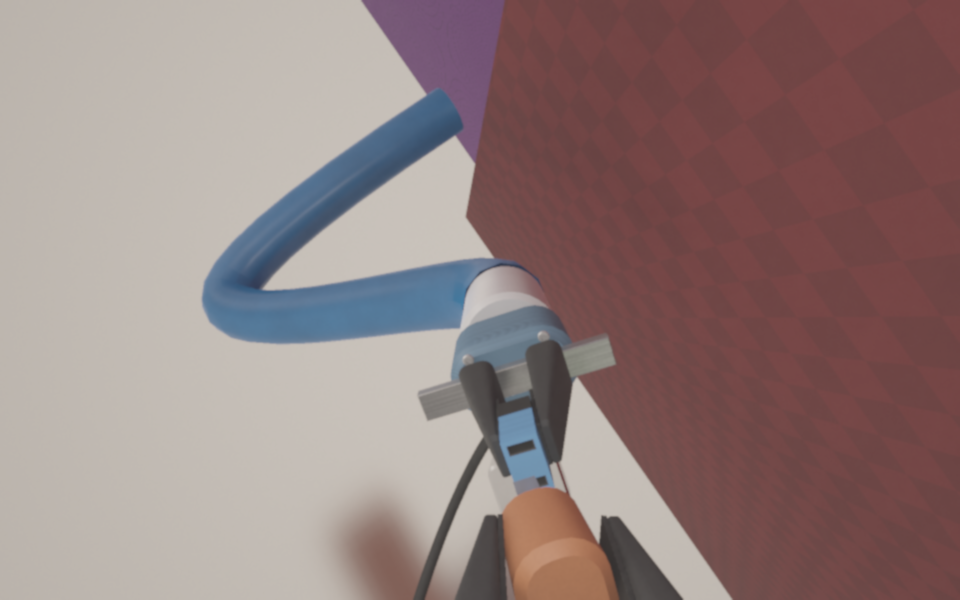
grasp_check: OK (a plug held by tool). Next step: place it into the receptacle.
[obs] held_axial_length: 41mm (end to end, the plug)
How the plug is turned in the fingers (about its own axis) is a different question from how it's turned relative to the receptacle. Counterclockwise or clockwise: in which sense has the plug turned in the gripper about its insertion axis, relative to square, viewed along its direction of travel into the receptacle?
Counterclockwise
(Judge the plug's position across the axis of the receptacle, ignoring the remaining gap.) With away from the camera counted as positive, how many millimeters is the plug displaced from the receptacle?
3.4 mm
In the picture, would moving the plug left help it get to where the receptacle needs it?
No
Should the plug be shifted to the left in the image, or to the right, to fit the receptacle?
It should be shifted to the right.
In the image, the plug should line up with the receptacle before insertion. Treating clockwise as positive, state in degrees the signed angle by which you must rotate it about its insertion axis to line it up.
-3°
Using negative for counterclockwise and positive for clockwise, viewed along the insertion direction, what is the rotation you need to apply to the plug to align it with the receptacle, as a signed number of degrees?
-3°
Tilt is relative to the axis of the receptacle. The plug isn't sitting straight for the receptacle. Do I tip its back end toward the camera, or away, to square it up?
Away
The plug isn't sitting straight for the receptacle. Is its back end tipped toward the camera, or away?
Toward
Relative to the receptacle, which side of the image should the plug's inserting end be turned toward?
Right
